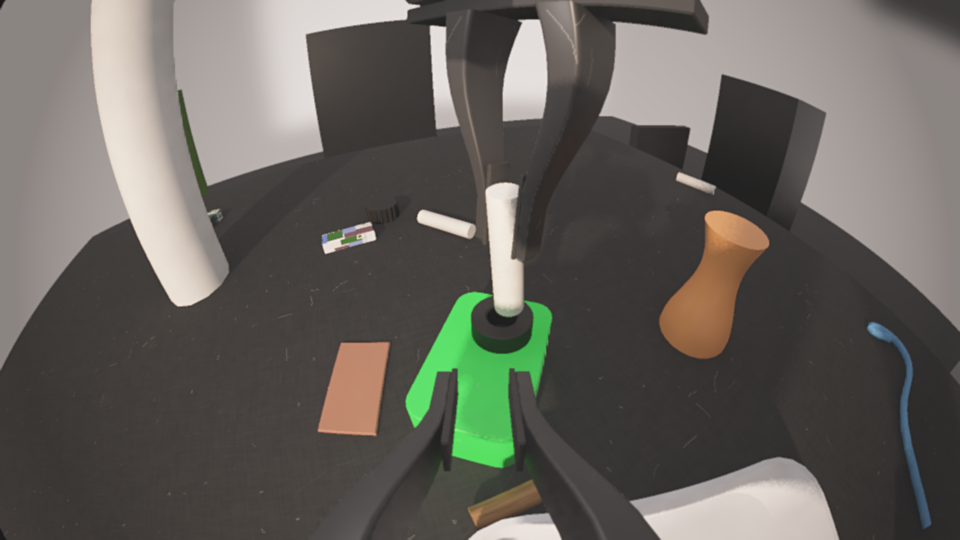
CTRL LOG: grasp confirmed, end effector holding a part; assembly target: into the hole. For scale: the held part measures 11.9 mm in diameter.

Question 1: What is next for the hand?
Tilt the part's back end 3° right and 3° away from the camera, pivoting on its bottom. Move the part 3 mm left and 3 mm away from the camera. Then slide it straight in.
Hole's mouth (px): [502, 314]
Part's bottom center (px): [509, 306]
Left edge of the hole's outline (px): [486, 314]
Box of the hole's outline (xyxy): [487, 304, 517, 325]
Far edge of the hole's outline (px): [502, 304]
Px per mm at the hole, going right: 2.3
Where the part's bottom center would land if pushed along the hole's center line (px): [508, 320]
